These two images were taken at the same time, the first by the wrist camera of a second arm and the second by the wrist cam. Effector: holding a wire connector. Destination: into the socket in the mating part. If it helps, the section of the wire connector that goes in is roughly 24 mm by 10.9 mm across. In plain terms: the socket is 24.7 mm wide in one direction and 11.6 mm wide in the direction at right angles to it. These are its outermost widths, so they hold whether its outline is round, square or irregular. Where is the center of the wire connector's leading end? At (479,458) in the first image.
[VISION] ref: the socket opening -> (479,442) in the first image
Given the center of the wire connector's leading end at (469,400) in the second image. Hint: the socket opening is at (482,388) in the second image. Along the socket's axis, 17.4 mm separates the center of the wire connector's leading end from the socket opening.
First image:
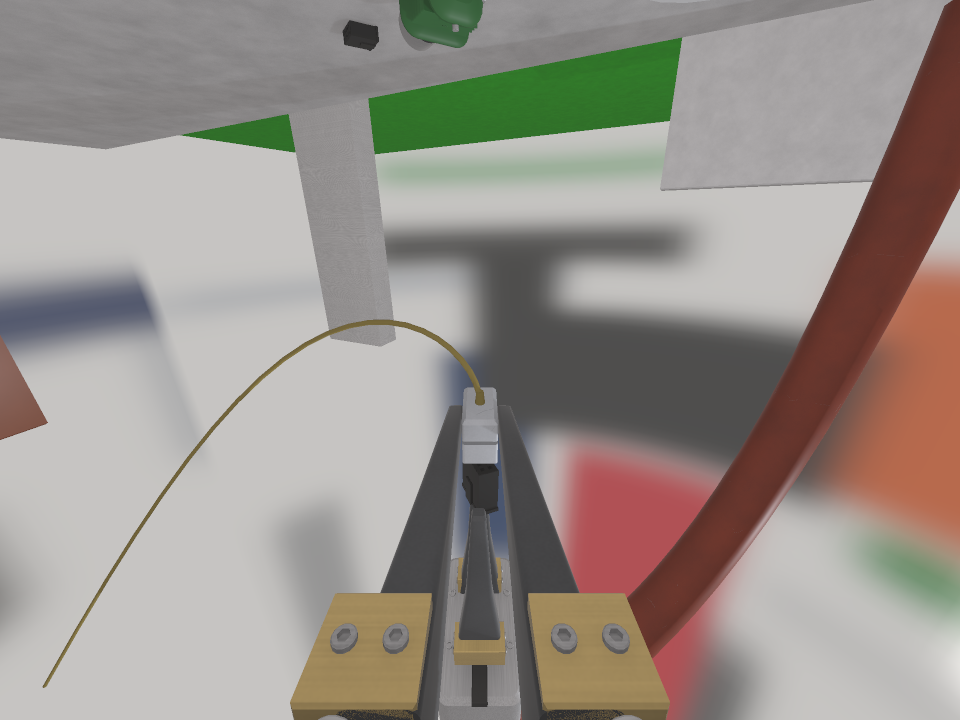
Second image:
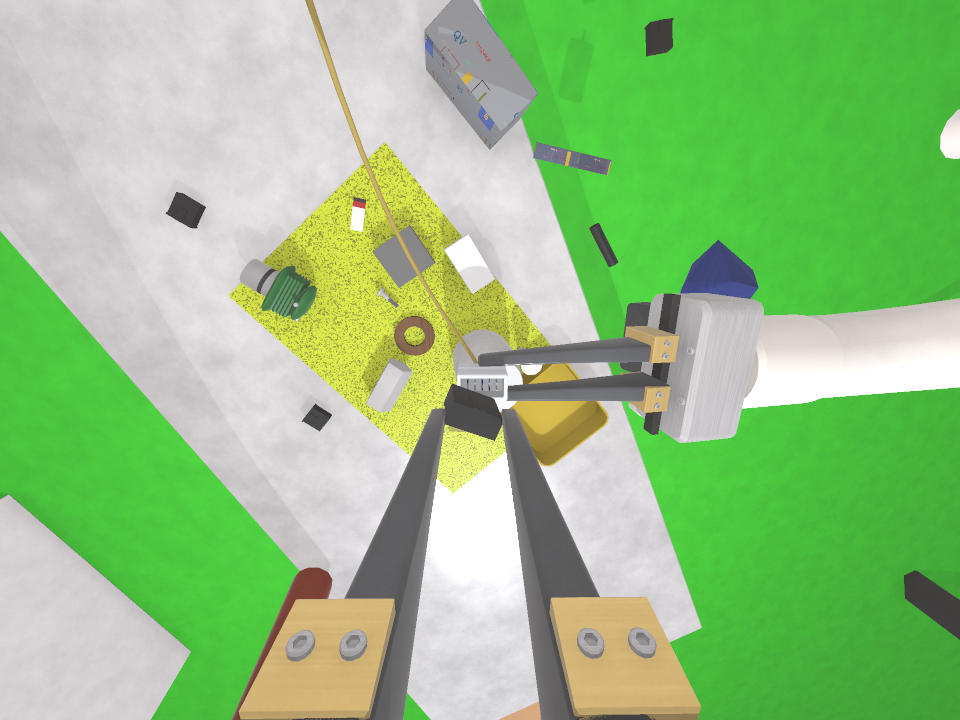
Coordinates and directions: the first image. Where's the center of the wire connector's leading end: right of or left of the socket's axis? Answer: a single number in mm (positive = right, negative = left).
0.0
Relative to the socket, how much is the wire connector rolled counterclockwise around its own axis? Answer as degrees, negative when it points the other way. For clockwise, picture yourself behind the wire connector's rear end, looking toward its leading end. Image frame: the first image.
-23
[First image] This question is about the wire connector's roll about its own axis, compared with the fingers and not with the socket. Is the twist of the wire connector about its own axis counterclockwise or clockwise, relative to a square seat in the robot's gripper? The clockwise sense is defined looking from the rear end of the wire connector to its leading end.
clockwise
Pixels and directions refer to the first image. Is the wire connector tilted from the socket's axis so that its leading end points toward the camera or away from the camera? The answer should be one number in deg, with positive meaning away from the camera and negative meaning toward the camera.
6
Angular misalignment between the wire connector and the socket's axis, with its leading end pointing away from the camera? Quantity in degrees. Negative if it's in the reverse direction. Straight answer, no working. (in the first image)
6
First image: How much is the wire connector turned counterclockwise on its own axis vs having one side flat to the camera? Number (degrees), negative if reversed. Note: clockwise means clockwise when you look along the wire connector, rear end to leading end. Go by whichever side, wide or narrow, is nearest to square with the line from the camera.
-23
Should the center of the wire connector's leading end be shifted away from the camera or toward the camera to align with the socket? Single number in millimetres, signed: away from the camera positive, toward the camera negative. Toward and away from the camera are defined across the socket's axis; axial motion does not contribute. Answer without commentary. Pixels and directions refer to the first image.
-7.2
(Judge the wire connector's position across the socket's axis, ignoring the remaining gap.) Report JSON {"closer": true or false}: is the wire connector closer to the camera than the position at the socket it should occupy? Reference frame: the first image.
{"closer": false}
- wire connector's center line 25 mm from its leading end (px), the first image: (479,495)
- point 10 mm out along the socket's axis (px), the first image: (479,458)
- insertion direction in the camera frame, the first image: [0.00, -0.88, -0.47]
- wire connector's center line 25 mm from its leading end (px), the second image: (474,420)
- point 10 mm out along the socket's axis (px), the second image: (482,394)
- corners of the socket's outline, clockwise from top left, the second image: (460,378), (504,378), (503,397), (460,397)
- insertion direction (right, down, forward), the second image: [-0.01, -0.29, 0.96]
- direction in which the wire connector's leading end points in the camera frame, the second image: [-0.12, -0.27, 0.95]
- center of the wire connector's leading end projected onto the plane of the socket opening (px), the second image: (469,388)
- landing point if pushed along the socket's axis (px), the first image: (479,433)
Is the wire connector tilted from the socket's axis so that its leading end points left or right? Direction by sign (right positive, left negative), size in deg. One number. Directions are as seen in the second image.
-6
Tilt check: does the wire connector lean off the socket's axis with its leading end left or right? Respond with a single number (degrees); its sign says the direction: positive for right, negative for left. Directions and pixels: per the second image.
-6
